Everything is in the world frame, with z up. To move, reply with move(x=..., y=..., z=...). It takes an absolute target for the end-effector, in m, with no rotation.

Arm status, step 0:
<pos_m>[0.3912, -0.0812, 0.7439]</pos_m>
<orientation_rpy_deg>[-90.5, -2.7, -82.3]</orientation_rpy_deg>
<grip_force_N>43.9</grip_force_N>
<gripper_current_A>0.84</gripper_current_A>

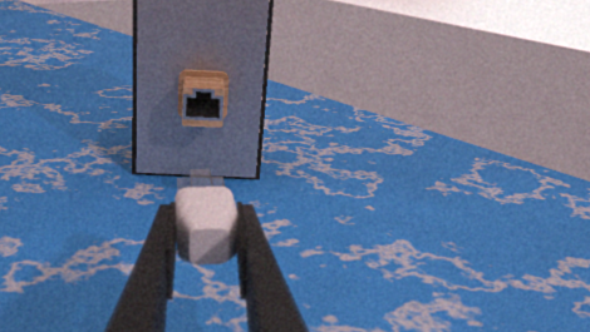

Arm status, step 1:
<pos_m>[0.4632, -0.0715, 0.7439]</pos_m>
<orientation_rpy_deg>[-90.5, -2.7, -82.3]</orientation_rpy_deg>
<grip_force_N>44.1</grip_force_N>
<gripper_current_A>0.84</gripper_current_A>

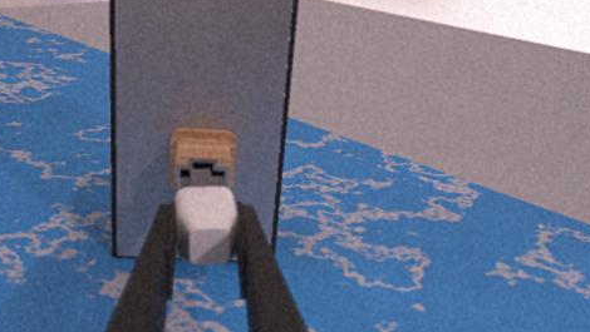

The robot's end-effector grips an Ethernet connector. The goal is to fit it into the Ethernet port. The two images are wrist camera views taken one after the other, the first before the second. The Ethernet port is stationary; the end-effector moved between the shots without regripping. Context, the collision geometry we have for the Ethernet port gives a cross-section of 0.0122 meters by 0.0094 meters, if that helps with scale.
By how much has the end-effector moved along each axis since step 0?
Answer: [0.0720, 0.0097, 0.0000]
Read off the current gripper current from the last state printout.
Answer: 0.84 A
